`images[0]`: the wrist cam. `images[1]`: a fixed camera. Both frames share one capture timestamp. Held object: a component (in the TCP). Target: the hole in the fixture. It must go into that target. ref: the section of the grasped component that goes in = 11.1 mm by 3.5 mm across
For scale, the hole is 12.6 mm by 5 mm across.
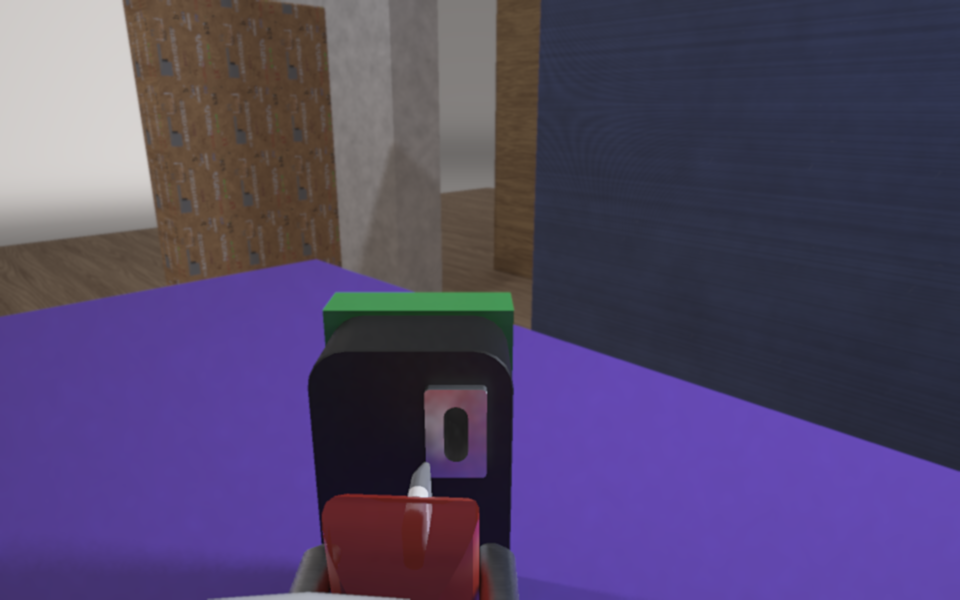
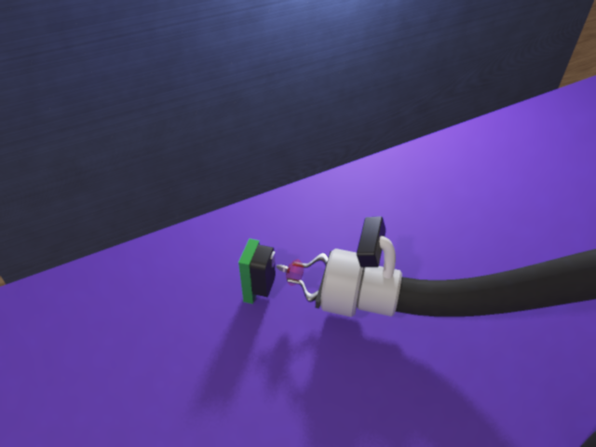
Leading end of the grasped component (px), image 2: x=276, y=266
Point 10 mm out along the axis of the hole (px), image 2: x=280, y=261
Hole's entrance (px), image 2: x=273, y=259
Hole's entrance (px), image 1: x=456, y=435
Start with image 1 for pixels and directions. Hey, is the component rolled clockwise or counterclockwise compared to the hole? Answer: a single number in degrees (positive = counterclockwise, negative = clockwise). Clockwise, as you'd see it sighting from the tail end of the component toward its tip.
0
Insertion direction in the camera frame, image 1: [0.00, -0.31, 0.95]
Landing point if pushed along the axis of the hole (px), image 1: x=428, y=457
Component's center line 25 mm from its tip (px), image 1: x=407, y=574
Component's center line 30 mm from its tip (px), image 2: x=297, y=273
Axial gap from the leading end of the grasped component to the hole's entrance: 5.2 mm
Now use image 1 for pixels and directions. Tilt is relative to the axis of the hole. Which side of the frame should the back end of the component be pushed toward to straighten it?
Right
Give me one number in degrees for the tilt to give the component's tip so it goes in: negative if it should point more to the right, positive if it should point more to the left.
+2°
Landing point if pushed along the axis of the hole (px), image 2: x=272, y=265
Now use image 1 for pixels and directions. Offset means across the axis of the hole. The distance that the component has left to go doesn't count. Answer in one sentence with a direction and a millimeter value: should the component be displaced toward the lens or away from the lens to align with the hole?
It should be displaced 5.8 mm toward the lens.
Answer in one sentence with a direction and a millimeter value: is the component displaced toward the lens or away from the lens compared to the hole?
It is displaced 5.8 mm away from the lens.
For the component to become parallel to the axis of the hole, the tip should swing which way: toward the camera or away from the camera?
Away
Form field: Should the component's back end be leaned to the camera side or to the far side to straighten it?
The back end should be leaned 8° to the camera side.
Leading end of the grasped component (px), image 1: x=426, y=471
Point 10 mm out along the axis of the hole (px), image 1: x=454, y=461
